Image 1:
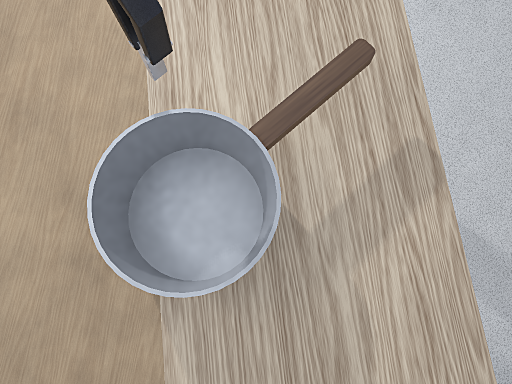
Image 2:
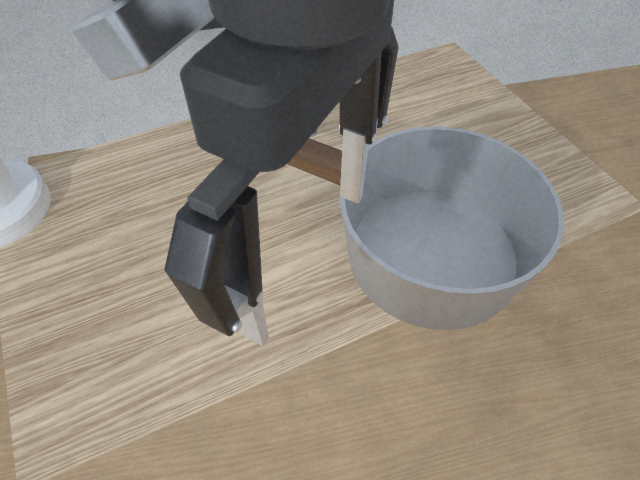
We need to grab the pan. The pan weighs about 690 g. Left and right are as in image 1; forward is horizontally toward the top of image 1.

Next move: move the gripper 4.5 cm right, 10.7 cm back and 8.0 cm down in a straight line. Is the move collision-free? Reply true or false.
false
